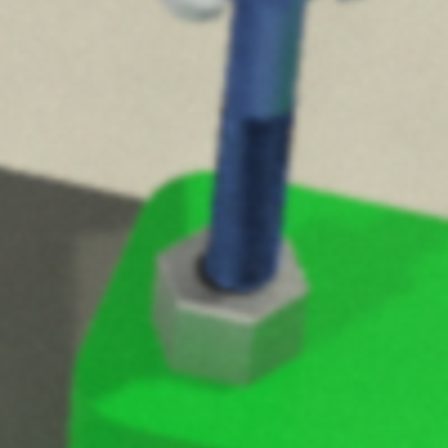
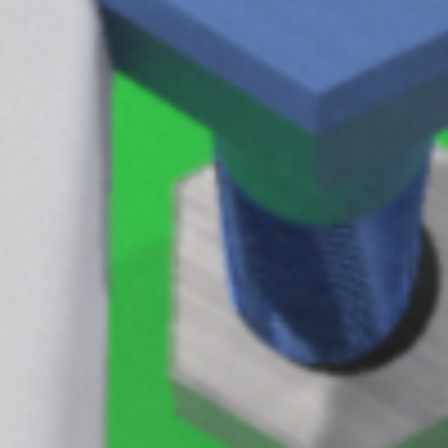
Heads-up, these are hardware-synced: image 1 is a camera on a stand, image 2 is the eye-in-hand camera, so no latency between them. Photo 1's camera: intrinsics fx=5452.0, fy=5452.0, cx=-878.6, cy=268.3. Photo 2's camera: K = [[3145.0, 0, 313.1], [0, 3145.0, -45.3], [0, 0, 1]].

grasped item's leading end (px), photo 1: (241, 268)
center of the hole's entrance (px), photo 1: (233, 269)
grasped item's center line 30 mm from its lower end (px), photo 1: (263, 55)
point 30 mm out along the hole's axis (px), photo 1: (254, 57)
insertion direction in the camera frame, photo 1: [0.06, 0.74, 0.67]
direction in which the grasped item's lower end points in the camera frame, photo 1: [0.06, 0.74, 0.67]
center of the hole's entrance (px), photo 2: (341, 277)
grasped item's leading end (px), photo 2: (319, 274)
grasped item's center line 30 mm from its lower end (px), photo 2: (324, 73)
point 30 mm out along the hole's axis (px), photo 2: (351, 76)
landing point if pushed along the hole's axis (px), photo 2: (319, 275)
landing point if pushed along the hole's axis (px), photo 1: (241, 269)

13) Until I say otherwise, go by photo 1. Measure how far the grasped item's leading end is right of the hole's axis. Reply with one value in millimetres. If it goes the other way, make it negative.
1

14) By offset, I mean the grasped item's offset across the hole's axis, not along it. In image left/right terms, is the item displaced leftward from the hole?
No

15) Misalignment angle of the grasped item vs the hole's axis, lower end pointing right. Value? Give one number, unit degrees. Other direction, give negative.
0.0
